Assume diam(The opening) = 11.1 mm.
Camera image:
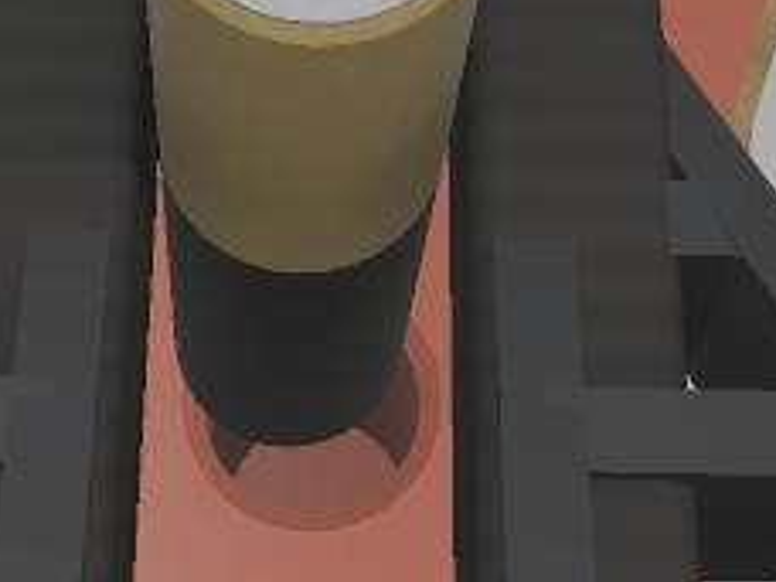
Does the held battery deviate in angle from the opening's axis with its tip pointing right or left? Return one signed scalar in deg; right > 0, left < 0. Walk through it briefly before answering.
Tip at (288, 335)
30 mm back along its center line: (306, 70)
If it were straight, that would be at (272, 113)
The difference has a component of 33.6 px right
At about 29.21 px/mm, that's 33.6 / 29.21 = 1.2 mm
Its top leans asin(1.2 / 30) = 2° that way, so its tip points left
Answer: -2
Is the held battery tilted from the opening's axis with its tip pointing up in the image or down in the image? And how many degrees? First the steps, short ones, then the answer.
Tip at (288, 335)
30 mm back along its center line: (306, 70)
If it were straight, that would be at (272, 113)
The difference has a component of 43.6 px up in the image
At about 27.57 px/mm, that's 43.6 / 27.57 = 1.6 mm
Its top leans asin(1.6 / 30) = 3° that way, so its tip points down in the image
Answer: Down, 3°
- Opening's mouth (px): (312, 398)
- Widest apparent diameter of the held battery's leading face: 219 px
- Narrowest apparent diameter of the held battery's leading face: 213 px
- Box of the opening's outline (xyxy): [202, 291, 420, 510]
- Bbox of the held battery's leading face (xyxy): [179, 230, 398, 445]
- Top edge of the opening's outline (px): (312, 291)
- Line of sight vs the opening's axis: 13°
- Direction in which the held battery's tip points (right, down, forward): [-0.05, 0.50, 0.87]
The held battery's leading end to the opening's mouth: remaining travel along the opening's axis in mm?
Can't tell exactly when looking along the axis: about 2 to 15 mm. A side view would help.
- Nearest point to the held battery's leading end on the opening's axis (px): (309, 338)
